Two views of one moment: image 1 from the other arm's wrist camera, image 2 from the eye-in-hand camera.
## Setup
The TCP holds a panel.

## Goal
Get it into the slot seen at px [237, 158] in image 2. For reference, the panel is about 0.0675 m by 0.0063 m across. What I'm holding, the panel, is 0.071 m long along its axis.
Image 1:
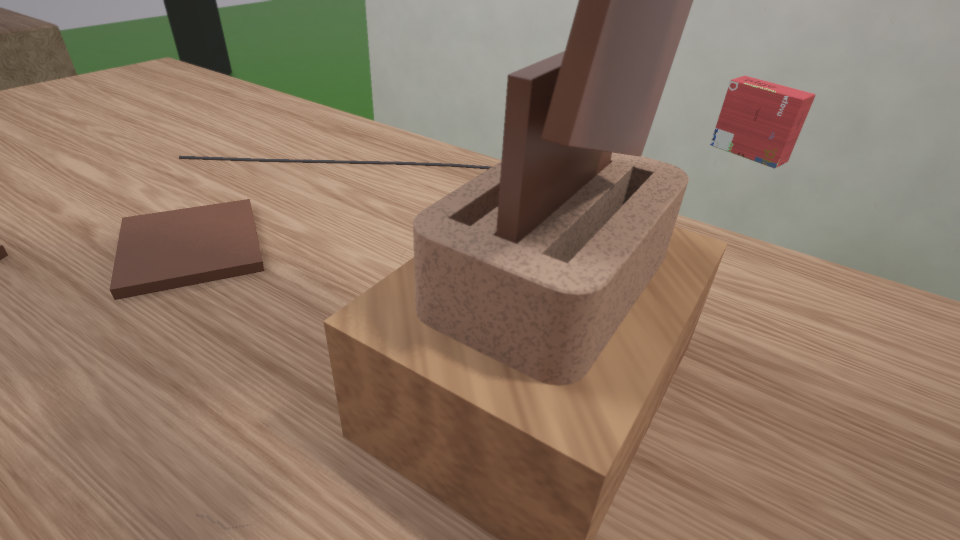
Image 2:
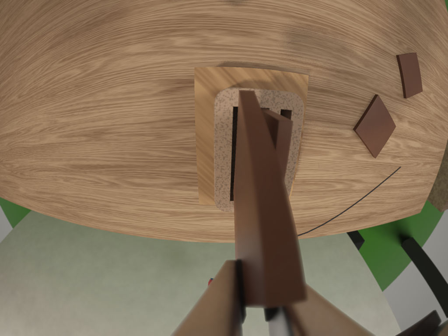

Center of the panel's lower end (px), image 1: (601,149)
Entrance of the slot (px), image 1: (605,207)
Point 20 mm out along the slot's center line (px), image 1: (618,144)
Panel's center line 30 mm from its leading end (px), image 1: (638,27)
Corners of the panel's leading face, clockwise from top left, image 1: (540,138), (622,151), (641,156), (568,146)
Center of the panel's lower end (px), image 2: (241,151)
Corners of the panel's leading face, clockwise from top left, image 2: (238,89), (254,90), (242,190), (233,190)
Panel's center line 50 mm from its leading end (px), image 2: (249,246)
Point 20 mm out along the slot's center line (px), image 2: (239,171)
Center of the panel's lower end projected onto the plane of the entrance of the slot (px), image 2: (238,139)
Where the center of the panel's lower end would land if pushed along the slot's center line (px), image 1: (586,224)
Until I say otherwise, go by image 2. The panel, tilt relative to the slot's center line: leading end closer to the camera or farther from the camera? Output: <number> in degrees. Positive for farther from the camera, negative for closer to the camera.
-20
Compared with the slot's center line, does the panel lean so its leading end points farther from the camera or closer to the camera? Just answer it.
Closer
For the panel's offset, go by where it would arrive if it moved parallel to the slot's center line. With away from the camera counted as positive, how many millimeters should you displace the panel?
12.6 mm
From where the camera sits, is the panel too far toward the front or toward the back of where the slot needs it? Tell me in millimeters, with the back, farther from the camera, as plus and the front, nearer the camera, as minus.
-12.6 mm
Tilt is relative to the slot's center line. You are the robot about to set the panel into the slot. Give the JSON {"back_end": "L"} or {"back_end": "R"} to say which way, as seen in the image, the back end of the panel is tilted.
{"back_end": "L"}
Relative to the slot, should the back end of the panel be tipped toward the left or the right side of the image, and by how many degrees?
Toward the right side, 5 degrees
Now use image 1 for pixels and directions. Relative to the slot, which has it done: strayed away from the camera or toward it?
toward
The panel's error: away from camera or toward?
Toward the camera.
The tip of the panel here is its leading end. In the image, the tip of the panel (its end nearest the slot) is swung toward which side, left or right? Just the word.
left
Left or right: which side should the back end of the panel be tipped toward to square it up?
Left
